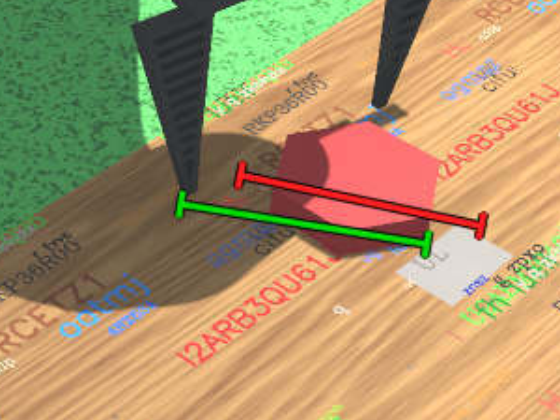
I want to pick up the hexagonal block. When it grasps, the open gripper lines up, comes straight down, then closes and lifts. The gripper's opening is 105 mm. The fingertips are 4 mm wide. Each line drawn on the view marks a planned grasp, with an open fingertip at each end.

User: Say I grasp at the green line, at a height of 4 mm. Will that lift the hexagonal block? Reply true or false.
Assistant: false
